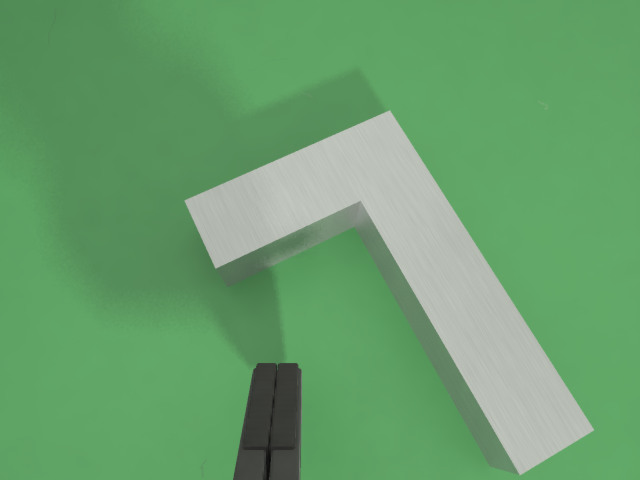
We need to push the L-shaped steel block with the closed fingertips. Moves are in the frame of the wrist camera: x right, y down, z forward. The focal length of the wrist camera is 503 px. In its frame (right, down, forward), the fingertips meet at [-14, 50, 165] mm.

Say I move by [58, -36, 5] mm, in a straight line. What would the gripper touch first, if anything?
The L-shaped steel block
